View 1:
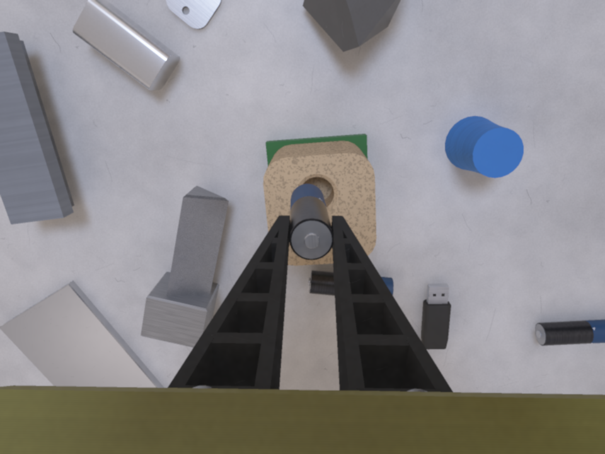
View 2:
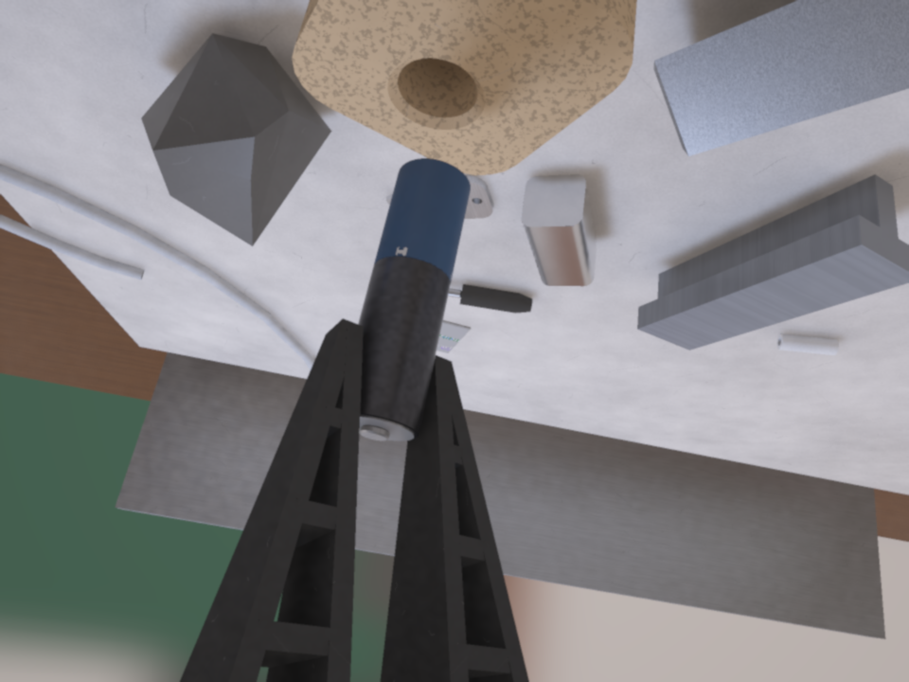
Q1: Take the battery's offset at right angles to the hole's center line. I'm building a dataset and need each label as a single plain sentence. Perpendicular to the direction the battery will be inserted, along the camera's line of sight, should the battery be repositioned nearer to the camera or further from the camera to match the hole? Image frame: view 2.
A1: It should be repositioned nearer to the camera.
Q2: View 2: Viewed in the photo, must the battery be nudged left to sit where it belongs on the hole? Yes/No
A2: Yes
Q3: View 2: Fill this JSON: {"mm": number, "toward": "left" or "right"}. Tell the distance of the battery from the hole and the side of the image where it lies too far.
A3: {"mm": 3.0, "toward": "right"}
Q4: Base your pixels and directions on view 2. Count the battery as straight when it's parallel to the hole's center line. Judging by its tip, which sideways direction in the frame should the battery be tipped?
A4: Left
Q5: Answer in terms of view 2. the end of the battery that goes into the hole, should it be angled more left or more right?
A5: left
